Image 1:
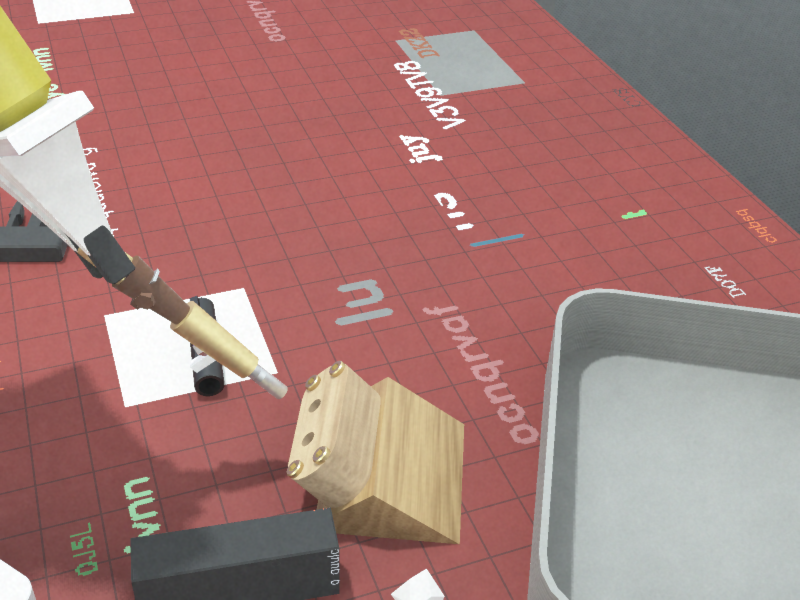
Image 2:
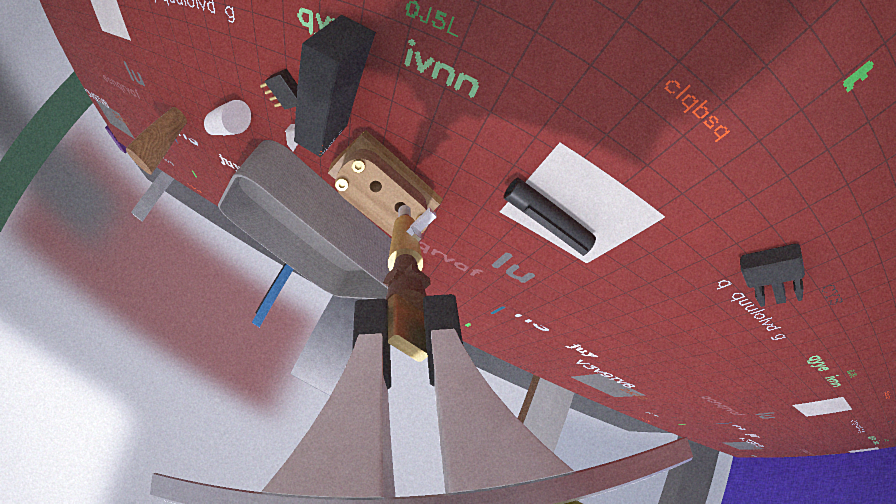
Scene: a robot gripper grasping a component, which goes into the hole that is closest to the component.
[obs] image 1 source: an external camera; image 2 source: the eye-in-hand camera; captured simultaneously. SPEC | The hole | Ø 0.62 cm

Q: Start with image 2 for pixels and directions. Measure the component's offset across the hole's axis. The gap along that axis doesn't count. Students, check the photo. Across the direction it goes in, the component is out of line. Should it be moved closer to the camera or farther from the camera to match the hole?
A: Farther
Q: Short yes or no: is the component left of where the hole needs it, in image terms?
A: No
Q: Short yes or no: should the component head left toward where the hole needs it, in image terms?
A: Yes
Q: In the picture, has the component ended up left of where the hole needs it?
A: No
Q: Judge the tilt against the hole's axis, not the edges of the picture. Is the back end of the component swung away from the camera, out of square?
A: No
